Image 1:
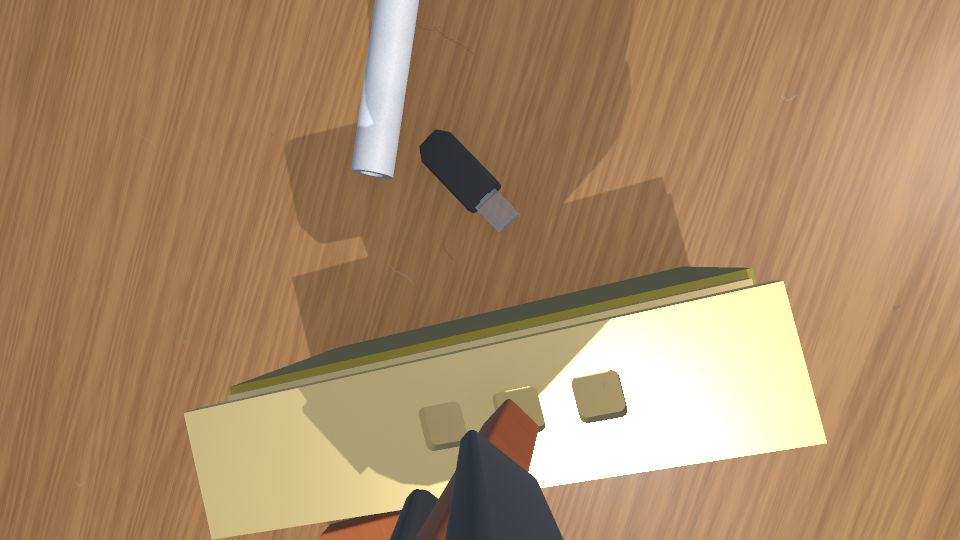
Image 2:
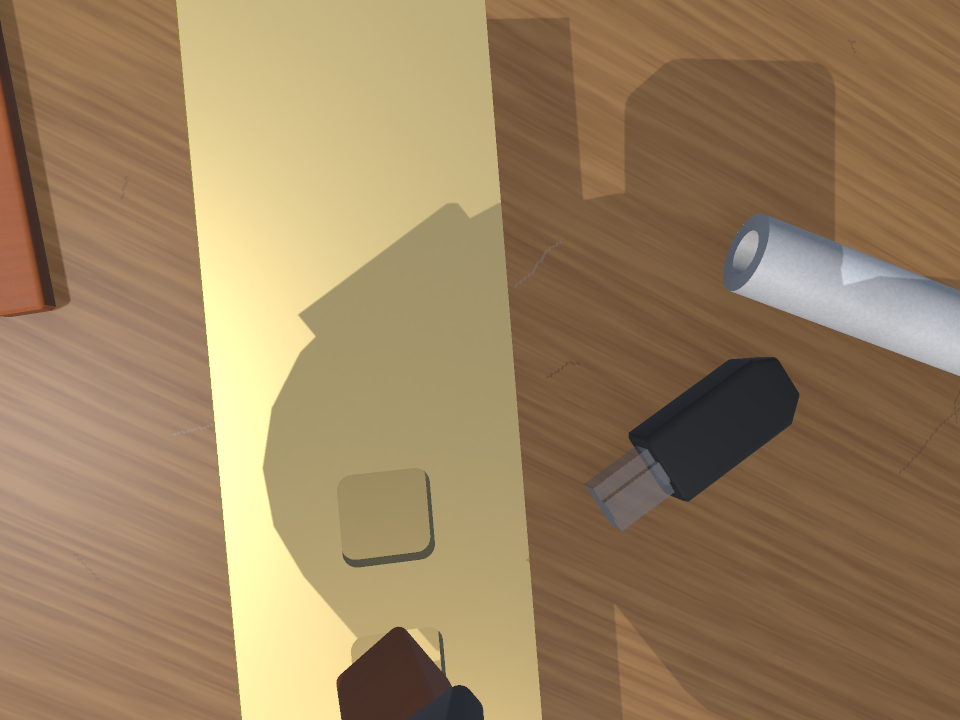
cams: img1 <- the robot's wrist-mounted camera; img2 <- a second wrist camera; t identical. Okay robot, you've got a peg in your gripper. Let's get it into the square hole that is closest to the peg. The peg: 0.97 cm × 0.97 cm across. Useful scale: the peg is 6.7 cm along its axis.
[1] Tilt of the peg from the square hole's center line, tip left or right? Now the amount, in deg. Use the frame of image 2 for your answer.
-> Left, 1.0°
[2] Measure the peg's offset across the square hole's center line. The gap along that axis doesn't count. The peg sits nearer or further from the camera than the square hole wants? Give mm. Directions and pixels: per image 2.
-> Nearer, 1.8 mm.
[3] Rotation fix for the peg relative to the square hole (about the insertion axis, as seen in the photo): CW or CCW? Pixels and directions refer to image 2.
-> CW
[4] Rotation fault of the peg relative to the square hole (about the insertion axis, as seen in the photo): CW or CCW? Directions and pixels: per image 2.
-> CCW
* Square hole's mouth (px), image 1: [518, 412]
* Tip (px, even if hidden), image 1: [510, 426]
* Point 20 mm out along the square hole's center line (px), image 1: [508, 445]
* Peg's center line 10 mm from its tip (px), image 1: [503, 443]
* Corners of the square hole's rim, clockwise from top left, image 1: [491, 393], [535, 384], [547, 430], [502, 438]
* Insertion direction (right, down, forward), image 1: [0.18, -0.01, 0.98]
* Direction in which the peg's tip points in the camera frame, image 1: [0.21, -0.01, 0.98]
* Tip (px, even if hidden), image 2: [393, 681]
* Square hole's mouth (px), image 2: [400, 676]
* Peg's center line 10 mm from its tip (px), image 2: [403, 715]
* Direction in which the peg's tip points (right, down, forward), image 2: [-0.20, 0.01, 0.98]
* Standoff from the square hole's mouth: 5.4 mm
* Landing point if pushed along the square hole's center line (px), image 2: [388, 665]
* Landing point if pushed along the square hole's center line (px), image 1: [513, 418]
